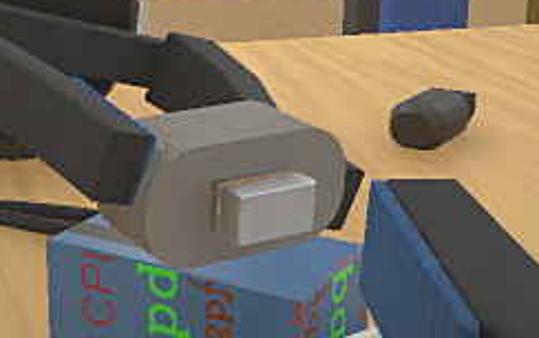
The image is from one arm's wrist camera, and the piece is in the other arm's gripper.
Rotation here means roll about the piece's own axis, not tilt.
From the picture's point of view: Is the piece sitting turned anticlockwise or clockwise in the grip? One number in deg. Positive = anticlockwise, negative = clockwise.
+17
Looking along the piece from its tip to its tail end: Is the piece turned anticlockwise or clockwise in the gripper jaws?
anticlockwise
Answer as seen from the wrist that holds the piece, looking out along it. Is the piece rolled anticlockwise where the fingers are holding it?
no
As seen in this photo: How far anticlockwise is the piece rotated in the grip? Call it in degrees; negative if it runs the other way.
+17
